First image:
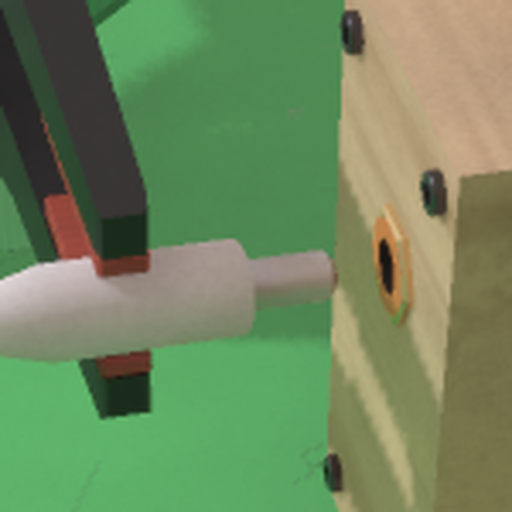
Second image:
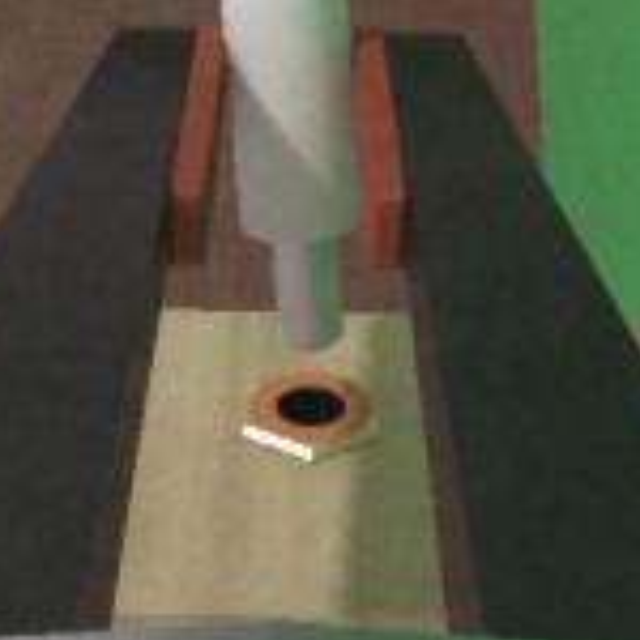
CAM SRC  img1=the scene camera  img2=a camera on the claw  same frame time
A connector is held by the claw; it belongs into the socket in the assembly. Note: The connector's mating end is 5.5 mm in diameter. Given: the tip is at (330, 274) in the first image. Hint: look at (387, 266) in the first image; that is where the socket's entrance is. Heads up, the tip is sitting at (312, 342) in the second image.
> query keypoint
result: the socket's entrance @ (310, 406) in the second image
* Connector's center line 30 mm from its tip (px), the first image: (69, 310)
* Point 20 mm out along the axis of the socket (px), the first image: (209, 291)
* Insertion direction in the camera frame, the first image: [0.97, -0.17, 0.18]
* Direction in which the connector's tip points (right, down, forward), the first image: [0.92, -0.19, 0.33]
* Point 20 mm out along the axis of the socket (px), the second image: (315, 198)
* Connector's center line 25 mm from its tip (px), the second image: (289, 59)
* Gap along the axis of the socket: 6.4 mm
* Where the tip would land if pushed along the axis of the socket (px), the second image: (310, 406)
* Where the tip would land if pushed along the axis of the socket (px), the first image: (387, 266)
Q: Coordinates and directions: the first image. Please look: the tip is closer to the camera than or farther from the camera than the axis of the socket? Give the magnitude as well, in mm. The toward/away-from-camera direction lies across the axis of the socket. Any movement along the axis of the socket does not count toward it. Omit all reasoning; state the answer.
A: 0.0 mm
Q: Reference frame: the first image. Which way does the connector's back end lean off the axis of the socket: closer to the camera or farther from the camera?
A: Closer
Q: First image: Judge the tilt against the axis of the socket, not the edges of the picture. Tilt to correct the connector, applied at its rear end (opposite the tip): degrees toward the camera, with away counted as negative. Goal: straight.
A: -9°
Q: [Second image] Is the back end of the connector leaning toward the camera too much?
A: No
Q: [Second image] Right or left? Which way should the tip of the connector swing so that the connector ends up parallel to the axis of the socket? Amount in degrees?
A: Left, 6°
